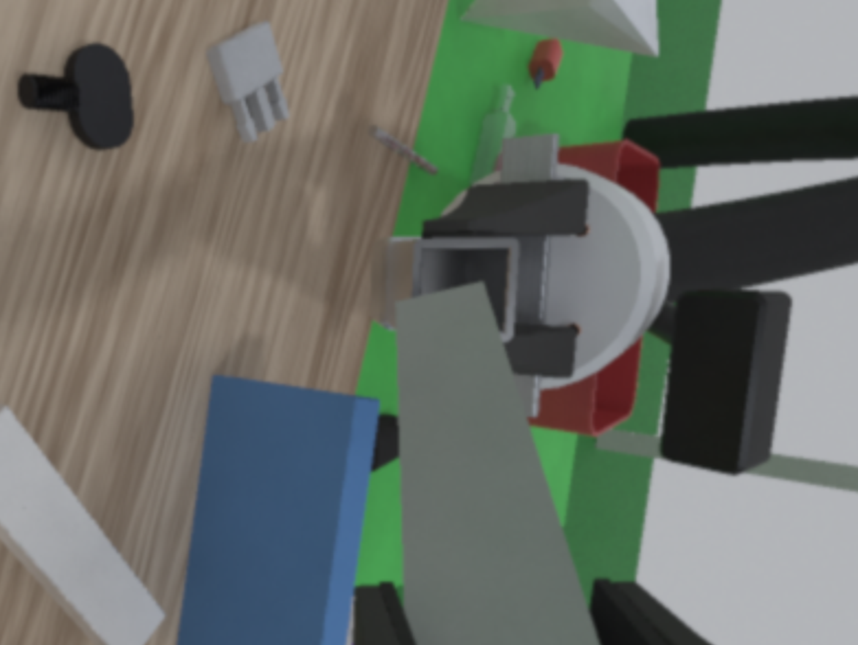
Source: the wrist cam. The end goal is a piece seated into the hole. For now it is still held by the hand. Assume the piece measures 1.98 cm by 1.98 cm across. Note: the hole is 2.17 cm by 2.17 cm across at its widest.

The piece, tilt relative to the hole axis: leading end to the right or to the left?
right
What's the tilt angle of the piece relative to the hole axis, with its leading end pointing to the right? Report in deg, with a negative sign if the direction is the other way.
7.8
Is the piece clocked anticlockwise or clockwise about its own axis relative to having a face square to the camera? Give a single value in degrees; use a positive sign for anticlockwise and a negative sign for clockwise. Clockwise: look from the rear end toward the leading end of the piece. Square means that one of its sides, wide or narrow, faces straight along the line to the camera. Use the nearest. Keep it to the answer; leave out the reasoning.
2.5
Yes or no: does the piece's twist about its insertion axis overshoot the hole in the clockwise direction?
No
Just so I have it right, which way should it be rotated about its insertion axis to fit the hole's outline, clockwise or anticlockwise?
Clockwise
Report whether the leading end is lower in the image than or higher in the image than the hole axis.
lower
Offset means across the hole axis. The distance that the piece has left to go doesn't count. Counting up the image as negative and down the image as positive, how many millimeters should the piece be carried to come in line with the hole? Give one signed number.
-8 mm
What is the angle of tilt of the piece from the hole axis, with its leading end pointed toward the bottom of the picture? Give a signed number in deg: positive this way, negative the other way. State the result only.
-19.4
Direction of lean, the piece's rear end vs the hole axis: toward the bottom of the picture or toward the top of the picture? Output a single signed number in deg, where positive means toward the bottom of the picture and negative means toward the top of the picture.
19.4
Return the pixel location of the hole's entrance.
(463, 290)
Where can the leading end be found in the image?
(446, 329)
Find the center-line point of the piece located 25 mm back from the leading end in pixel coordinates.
(456, 382)
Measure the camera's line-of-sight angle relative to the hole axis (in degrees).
15.4 degrees
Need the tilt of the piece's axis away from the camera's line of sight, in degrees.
26.0 degrees
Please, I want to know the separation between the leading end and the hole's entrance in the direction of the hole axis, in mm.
17 mm
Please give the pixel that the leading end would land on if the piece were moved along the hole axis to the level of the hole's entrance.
(430, 322)
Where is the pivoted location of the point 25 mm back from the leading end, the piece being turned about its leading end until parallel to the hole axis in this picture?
(477, 343)
